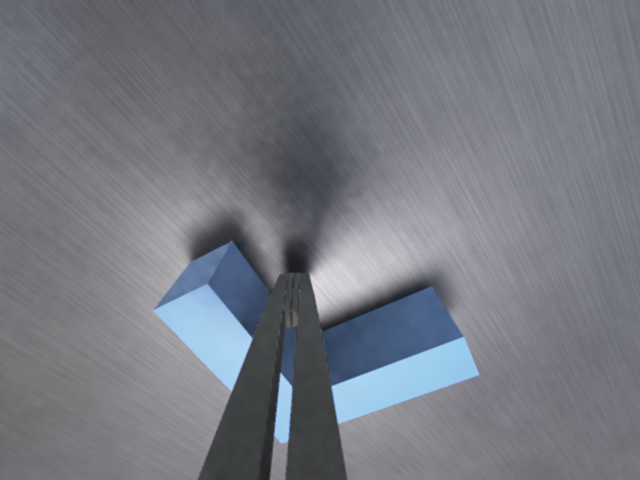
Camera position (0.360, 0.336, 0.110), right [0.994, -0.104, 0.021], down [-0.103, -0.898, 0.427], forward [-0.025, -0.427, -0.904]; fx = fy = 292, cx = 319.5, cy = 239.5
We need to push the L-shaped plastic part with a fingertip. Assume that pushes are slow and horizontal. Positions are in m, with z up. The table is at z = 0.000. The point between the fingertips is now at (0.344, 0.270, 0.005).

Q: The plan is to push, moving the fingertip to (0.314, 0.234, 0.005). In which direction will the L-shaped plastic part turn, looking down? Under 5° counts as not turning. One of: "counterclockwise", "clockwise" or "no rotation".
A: counterclockwise
